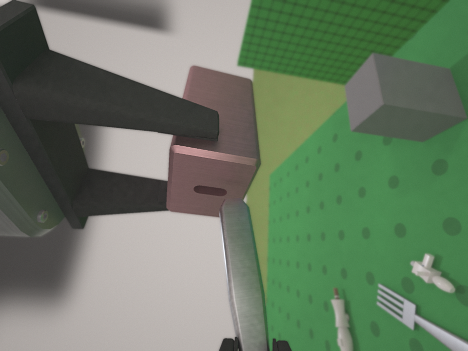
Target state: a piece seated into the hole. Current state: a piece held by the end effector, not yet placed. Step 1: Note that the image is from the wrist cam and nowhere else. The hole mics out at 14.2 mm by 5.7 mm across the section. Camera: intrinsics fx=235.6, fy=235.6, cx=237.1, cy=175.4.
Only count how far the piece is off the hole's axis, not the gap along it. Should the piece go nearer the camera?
No
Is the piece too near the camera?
Yes
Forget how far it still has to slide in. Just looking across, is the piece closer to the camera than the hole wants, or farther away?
closer
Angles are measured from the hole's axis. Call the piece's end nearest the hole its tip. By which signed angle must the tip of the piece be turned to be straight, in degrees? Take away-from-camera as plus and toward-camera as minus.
+10°
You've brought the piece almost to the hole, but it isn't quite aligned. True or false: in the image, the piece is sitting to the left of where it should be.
False
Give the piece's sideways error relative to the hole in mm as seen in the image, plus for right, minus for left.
+9.4 mm
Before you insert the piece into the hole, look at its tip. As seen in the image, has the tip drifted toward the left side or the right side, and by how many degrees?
The left side, 8 degrees
